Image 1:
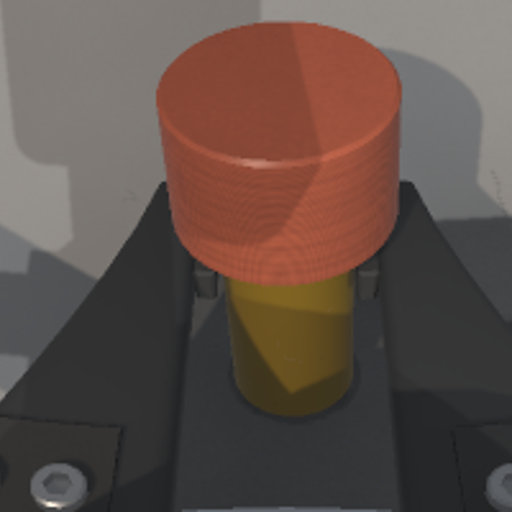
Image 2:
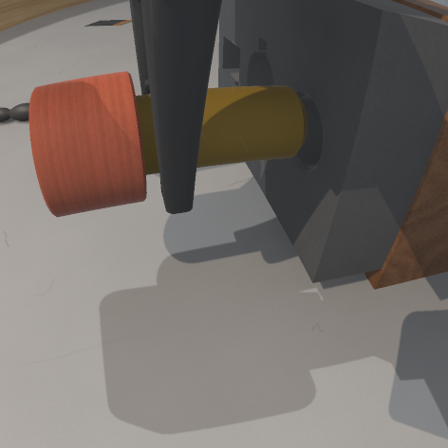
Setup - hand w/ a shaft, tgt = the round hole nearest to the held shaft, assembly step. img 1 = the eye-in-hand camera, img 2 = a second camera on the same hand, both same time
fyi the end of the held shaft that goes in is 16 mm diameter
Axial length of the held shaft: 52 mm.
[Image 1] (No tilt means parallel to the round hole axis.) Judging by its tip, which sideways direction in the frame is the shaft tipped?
Right
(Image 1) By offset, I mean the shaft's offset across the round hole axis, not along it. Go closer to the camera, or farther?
Farther.
